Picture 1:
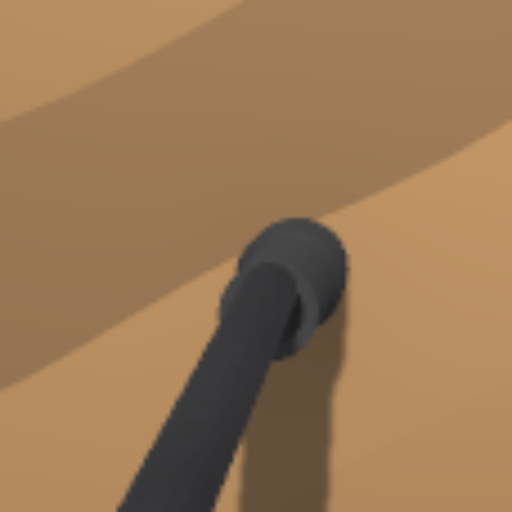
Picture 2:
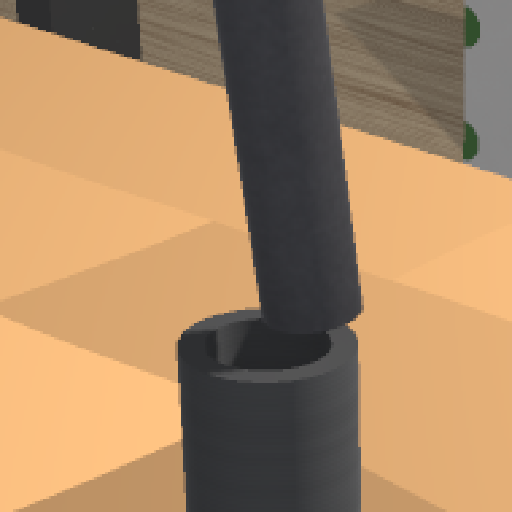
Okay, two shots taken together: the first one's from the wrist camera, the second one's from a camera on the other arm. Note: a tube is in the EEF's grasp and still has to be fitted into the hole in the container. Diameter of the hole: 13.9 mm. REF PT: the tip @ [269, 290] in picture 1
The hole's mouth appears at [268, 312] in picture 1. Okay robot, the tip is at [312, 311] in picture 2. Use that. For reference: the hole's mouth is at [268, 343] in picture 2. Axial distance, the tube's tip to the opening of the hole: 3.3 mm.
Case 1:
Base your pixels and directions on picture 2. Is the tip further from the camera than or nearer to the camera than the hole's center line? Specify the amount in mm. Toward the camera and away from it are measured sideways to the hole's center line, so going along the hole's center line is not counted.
further, 1 mm

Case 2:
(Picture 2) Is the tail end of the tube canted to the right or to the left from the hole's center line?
left

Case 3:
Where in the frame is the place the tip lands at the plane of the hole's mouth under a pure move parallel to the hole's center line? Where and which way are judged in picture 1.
[271, 287]

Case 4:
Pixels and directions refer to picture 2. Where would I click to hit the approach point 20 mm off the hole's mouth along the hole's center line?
[261, 166]

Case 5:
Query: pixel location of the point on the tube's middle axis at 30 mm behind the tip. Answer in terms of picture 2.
[273, 40]

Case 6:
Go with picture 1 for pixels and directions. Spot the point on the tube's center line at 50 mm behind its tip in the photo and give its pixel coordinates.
[228, 377]

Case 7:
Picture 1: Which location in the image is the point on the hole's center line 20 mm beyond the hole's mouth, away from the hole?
[254, 332]

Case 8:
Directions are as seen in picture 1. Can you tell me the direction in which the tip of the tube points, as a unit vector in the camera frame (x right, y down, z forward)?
[-0.01, -0.11, 0.99]

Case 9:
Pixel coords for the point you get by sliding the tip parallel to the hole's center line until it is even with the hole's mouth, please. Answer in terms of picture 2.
[313, 339]

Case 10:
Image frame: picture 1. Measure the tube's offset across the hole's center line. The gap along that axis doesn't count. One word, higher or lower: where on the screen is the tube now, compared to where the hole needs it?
higher

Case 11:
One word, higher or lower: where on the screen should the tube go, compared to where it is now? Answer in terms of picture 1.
lower

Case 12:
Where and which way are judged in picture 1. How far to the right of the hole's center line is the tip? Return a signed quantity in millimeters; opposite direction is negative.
+1
